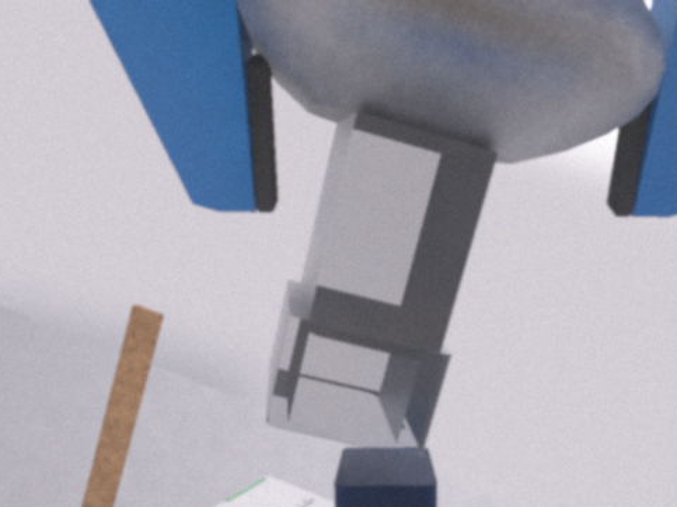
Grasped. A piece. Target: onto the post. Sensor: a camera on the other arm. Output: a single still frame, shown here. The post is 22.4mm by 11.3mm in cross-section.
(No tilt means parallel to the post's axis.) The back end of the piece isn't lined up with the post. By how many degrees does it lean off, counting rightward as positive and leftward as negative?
+15°
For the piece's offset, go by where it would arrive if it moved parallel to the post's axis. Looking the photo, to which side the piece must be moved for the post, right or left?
Right
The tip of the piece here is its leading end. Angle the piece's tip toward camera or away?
toward
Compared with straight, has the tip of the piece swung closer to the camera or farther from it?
farther
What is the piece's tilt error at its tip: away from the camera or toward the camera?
The tip is off by 6° away from the camera.
